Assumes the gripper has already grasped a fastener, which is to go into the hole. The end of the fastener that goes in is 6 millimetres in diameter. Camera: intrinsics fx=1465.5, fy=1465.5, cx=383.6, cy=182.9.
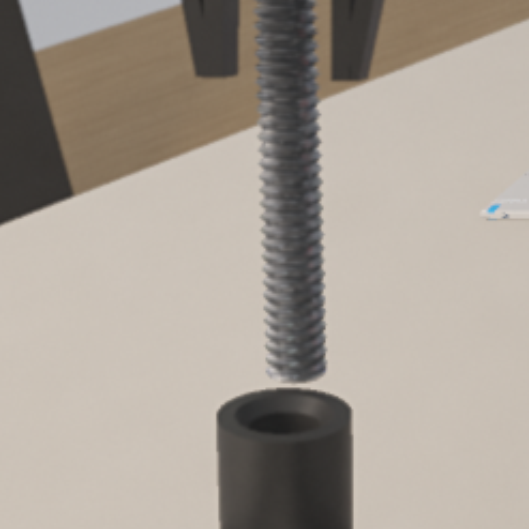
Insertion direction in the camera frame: [0.00, 0.97, 0.25]
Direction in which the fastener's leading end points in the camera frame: [0.02, 0.97, 0.23]
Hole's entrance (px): (284, 413)
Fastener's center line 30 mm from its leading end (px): (287, 61)
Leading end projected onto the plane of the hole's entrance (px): (296, 375)
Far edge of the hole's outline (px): (284, 399)
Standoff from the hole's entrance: 0.2 mm
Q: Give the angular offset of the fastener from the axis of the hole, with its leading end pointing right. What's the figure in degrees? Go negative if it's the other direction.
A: 0.8
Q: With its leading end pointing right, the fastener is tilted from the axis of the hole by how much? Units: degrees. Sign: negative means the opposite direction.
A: 0.8
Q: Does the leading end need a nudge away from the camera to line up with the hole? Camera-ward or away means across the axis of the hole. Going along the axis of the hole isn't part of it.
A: No
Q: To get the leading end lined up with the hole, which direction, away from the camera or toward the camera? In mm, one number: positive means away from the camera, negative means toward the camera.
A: -9.0
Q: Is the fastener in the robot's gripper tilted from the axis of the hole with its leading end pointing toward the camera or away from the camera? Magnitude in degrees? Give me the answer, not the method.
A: Toward, 1.1 deg
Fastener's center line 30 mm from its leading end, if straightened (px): (291, 62)
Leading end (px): (296, 373)
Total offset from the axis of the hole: 9.1 mm
